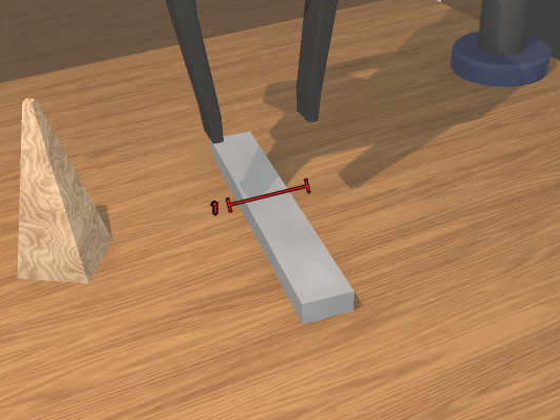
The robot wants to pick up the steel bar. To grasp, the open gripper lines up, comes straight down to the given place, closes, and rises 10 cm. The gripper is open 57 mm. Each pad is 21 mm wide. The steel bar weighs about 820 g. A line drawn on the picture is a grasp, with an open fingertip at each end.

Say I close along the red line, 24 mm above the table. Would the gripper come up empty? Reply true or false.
true
